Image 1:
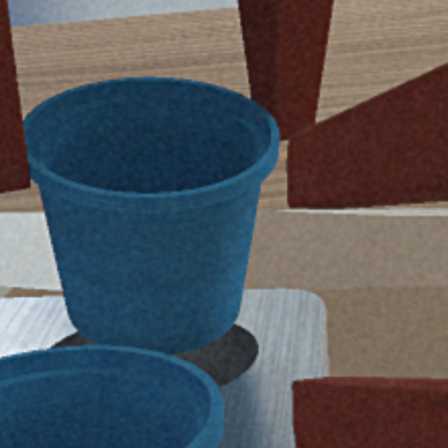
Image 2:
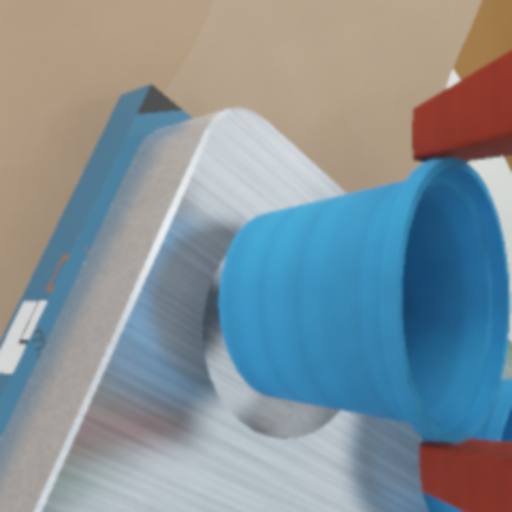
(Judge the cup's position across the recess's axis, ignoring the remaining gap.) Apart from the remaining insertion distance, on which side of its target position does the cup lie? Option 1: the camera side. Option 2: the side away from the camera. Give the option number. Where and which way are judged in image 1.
2
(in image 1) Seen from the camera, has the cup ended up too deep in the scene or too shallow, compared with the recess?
Too deep
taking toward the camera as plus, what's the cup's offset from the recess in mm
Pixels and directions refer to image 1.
-6.8 mm
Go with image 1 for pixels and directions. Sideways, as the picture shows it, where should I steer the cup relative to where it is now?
Further left
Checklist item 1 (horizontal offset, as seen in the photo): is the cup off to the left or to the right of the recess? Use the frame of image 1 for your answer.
Right
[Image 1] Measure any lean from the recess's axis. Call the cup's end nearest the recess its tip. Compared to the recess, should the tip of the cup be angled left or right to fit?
Right.
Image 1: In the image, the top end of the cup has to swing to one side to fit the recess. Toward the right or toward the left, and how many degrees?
Toward the left, 4°
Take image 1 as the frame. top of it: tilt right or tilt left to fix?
left
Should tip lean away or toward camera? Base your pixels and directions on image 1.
toward
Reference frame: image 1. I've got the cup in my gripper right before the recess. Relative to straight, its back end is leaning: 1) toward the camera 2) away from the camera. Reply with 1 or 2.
1
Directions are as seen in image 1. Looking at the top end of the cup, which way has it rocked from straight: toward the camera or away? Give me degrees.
Toward the camera, 14°
